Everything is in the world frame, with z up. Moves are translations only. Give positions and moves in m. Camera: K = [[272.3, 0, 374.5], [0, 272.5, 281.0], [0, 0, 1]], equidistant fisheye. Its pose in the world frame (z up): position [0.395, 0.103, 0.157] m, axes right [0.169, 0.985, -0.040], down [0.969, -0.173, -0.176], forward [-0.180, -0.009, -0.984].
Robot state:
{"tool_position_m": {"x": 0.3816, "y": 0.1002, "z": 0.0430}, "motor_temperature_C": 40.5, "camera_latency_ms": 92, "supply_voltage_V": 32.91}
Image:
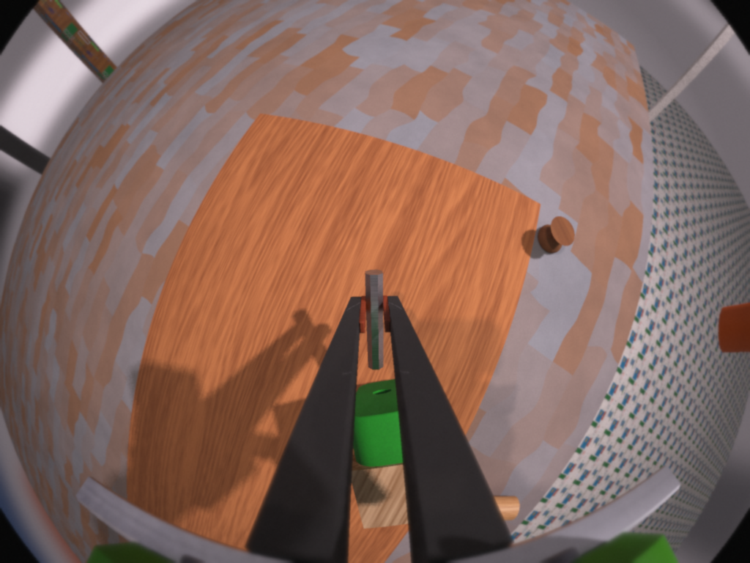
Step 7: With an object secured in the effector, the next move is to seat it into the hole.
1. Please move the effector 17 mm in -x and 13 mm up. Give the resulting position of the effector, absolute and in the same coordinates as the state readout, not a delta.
{"x": 0.3646, "y": 0.1002, "z": 0.0560}
